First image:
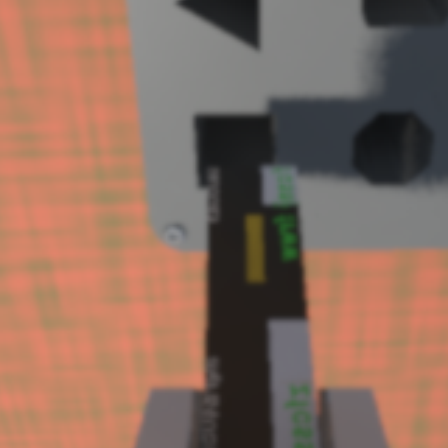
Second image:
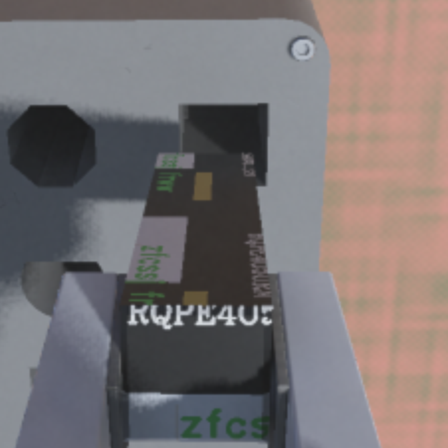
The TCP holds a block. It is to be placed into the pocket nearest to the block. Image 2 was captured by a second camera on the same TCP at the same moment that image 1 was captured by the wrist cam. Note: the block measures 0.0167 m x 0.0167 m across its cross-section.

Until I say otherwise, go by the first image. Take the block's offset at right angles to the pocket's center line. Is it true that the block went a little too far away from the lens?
No
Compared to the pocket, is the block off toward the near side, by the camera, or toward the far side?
Toward the near side, 1.0 mm.
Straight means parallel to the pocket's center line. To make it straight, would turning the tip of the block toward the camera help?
No
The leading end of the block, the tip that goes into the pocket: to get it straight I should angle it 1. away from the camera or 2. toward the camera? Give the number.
1
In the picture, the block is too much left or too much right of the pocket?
Too much right
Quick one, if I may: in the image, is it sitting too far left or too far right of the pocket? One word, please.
right
